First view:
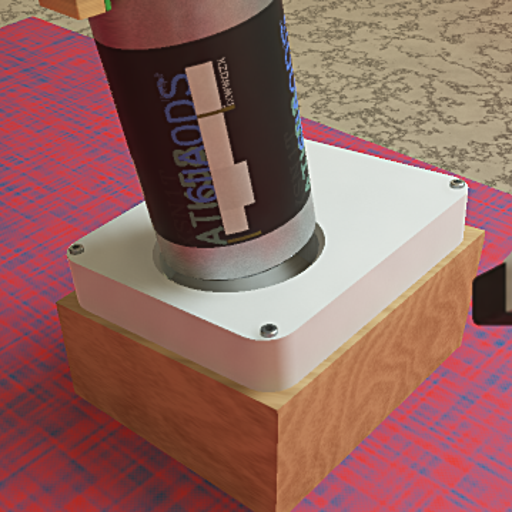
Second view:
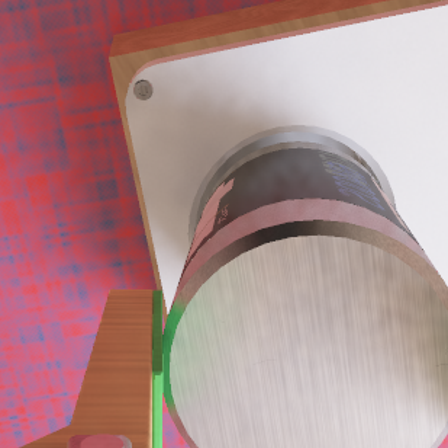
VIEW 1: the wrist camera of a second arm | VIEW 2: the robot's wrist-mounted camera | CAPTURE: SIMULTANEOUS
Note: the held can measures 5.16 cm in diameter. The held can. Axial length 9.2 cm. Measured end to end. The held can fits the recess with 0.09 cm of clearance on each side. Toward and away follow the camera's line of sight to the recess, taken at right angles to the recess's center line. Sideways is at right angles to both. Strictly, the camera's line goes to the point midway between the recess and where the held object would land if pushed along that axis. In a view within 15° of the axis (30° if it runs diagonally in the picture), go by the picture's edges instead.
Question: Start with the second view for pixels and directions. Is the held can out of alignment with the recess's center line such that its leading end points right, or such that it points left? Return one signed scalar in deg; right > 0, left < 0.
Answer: 5

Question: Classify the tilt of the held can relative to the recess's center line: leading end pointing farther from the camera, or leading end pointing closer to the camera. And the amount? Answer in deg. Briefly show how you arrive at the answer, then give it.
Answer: Leading end at (294, 237)
50 mm back along its center line: (301, 295)
If it were straight, that would be at (330, 301)
The difference has a component of 17.9 px closer to the camera
At about 4.33 px/mm, that's 17.9 / 4.33 = 4.1 mm
Its tail end leans asin(4.1 / 50) = 5° that way, so its leading end points farther from the camera
=> 5° farther

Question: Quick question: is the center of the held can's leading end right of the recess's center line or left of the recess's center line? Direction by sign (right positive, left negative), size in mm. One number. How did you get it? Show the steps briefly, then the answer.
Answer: Leading end at (294, 237), recess at (292, 231)
Gap along the axis ≈ 3.1 mm
Pushed straight in, it lands at (292, 233)
Its miss has a component of 1.3 px left
Scale that way ≈ 3.71 px/mm
Offset = 1.3 / 3.71 = 0.4 mm
=> -0.4

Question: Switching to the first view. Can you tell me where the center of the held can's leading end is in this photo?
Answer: (238, 236)

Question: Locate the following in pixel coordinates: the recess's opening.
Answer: (238, 244)

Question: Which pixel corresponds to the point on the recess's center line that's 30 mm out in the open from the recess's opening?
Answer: (229, 158)

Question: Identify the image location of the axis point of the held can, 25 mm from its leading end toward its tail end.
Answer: (222, 168)

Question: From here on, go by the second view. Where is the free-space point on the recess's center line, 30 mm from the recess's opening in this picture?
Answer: (311, 265)

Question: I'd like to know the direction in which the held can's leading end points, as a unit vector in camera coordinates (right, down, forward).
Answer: [0.11, -0.35, 0.93]

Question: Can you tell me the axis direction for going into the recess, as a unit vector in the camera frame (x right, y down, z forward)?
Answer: [-0.01, -0.37, 0.93]

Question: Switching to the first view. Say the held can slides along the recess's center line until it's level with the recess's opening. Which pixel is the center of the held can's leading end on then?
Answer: (239, 244)
